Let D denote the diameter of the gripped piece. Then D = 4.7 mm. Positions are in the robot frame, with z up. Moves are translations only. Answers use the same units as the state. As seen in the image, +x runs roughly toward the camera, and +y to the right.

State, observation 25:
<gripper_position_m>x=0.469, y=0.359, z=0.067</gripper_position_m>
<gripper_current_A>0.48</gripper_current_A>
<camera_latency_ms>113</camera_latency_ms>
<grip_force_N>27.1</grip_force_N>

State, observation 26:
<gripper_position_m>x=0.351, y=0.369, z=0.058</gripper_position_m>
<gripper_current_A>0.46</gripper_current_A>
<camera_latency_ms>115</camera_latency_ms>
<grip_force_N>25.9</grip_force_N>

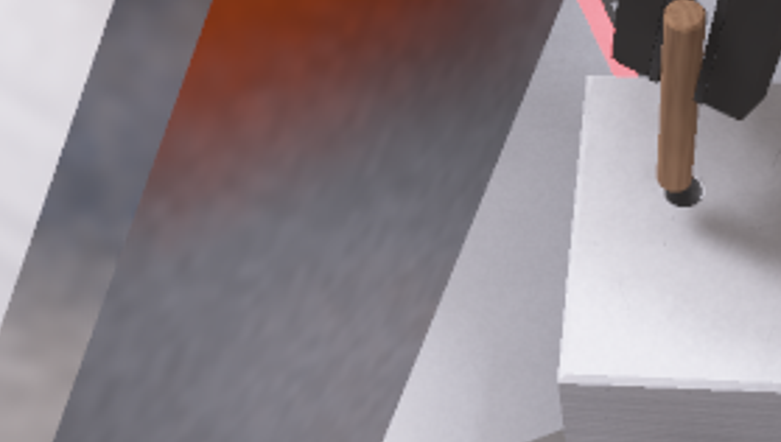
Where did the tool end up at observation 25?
x=0.469, y=0.359, z=0.067
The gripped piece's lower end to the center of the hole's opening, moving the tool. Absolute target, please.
x=0.348, y=0.370, z=0.051
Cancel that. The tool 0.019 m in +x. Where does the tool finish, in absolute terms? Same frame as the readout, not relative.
x=0.370, y=0.369, z=0.058
